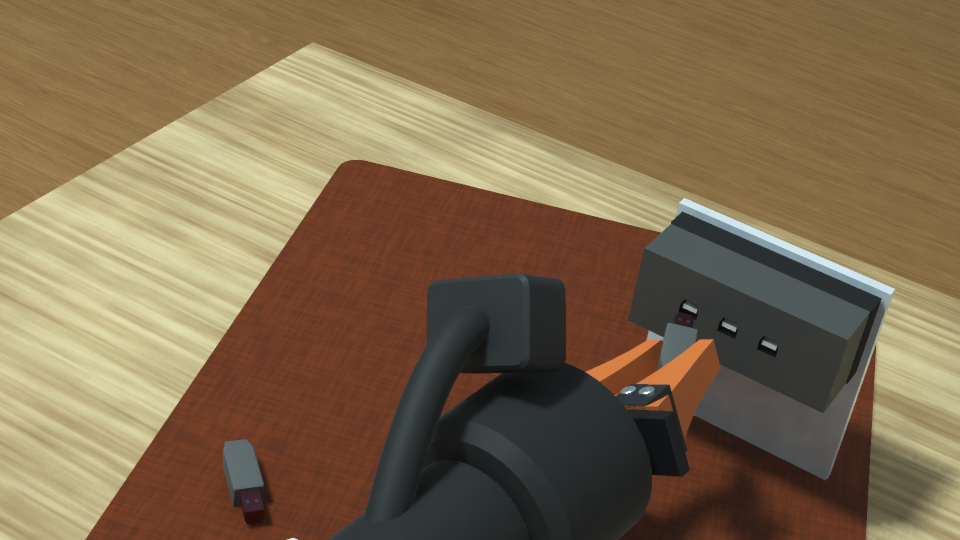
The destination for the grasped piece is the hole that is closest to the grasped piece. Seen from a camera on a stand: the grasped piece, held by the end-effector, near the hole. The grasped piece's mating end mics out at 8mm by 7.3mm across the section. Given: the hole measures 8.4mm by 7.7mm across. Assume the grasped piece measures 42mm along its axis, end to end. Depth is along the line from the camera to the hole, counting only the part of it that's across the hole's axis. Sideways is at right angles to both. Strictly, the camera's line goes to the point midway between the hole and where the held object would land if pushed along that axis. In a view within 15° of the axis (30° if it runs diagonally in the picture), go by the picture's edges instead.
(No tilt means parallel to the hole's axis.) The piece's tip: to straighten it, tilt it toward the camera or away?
Toward, by 12°.
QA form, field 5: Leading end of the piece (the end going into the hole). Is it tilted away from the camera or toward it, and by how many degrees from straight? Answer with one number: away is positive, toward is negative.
12°
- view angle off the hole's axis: 39 deg
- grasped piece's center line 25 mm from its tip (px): (677, 353)
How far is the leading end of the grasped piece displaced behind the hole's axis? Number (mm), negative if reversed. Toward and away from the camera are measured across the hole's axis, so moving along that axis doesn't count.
-1.5
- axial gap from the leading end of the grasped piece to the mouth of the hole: 9.5 mm
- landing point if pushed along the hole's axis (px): (693, 310)
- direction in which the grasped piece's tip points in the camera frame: [0.22, -0.48, 0.85]
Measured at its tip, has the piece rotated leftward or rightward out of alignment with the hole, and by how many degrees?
Leftward, 17°
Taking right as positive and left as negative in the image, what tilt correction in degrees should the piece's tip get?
17°
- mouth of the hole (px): (689, 309)
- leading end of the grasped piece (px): (683, 320)
